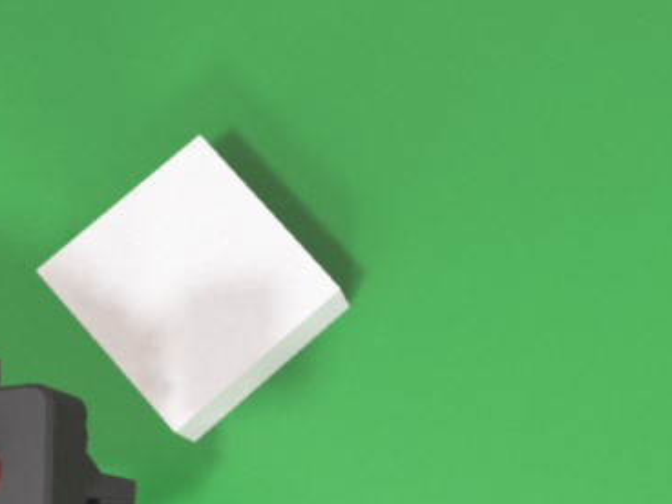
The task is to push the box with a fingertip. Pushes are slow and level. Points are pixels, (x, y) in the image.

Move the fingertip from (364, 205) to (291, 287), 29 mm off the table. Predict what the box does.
It slides, and turns clockwise by about 20° (seen from above).
